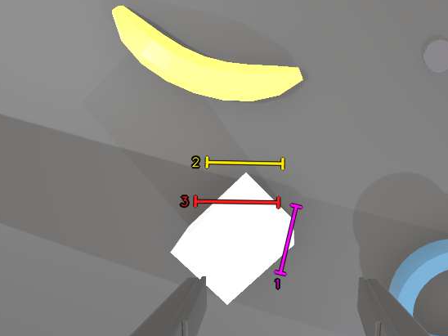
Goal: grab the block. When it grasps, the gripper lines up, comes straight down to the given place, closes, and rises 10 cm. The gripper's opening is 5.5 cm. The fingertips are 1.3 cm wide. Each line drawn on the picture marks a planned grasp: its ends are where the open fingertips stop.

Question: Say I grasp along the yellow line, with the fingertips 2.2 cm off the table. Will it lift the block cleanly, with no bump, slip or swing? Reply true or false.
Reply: false
